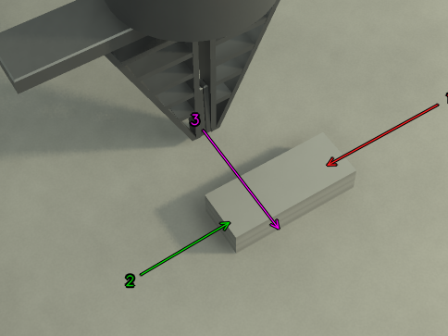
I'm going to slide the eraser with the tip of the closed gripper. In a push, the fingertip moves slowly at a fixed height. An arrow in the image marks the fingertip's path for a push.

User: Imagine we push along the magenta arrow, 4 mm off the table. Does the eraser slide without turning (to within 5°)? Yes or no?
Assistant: No
